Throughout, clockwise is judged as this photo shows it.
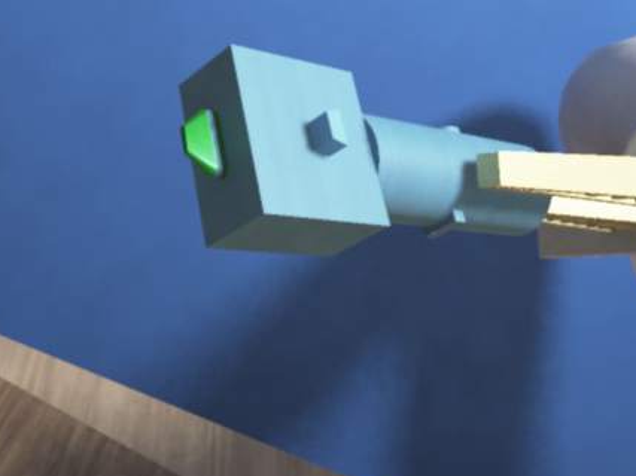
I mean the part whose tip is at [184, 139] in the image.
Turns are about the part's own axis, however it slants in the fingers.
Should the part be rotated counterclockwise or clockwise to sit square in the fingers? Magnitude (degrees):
clockwise, 18°
